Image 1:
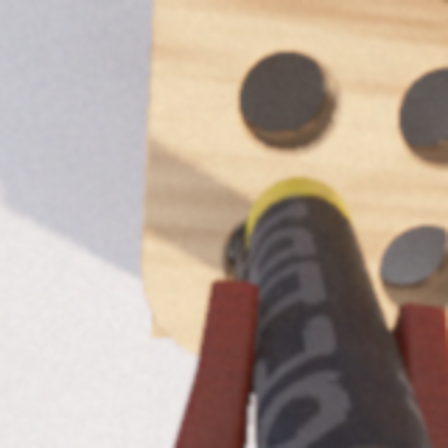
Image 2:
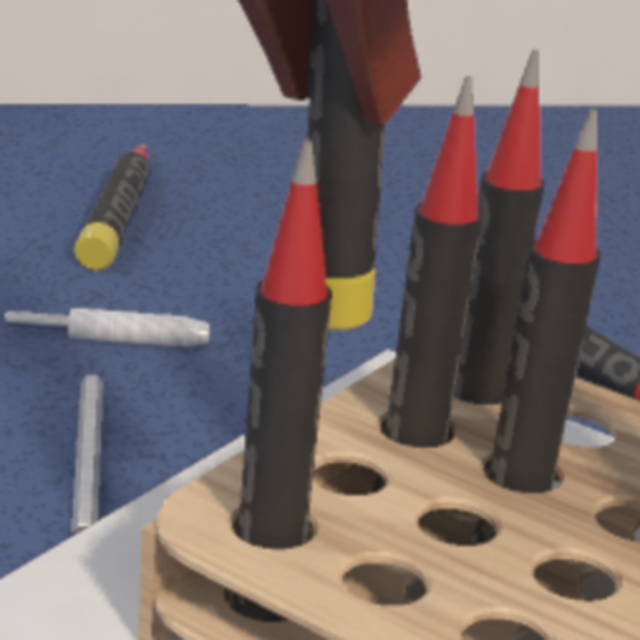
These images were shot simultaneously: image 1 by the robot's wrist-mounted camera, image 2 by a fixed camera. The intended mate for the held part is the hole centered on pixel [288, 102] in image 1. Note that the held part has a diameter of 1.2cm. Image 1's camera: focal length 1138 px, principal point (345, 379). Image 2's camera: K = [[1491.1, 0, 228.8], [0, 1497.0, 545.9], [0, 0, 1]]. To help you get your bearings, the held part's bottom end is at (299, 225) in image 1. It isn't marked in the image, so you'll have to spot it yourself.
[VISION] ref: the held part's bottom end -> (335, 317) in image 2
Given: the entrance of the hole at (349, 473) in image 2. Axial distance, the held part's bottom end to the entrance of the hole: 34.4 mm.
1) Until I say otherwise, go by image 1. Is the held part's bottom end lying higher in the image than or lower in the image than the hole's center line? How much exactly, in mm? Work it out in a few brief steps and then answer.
Leading end at (299, 225), hole at (288, 102)
Gap along the axis ≈ 34.4 mm
Pushed straight in, it lands at (278, 168)
Its miss has a component of 66.2 px down in the image
Scale that way ≈ 7.02 px/mm
Offset = 66.2 / 7.02 = 9.4 mm
Final answer: Lower, 9.4 mm

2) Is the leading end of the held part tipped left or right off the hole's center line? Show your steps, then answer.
Leading end at (299, 225)
50 mm back along its center line: (331, 395)
If it were straight, that would be at (356, 381)
The difference has a component of 25.9 px left
At about 12.92 px/mm, that's 25.9 / 12.92 = 2.0 mm
Its rear end leans asin(2.0 / 50) = 2° that way, so its leading end points right
Final answer: Right

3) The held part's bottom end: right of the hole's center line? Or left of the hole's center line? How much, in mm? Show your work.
Leading end at (299, 225), hole at (288, 102)
Gap along the axis ≈ 34.4 mm
Pushed straight in, it lands at (278, 168)
Its miss has a component of 11.1 px left
Scale that way ≈ 6.95 px/mm
Offset = 11.1 / 6.95 = 1.6 mm
Final answer: Left, 1.6 mm

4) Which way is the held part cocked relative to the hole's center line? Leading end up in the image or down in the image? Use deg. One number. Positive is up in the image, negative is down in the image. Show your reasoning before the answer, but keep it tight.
Leading end at (299, 225)
50 mm back along its center line: (331, 395)
If it were straight, that would be at (356, 381)
The difference has a component of 13.2 px down in the image
At about 12.06 px/mm, that's 13.2 / 12.06 = 1.1 mm
Its rear end leans asin(1.1 / 50) = 1° that way, so its leading end points up in the image
Final answer: 1
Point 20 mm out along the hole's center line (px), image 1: (300, 124)
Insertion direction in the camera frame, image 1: [-0.13, -0.36, 0.92]
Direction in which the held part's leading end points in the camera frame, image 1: [-0.09, -0.39, 0.92]
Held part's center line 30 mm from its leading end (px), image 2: (345, 139)
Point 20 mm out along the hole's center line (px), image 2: (360, 375)
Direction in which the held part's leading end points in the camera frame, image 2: [-0.01, 0.83, 0.56]
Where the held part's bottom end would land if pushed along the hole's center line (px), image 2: (316, 492)
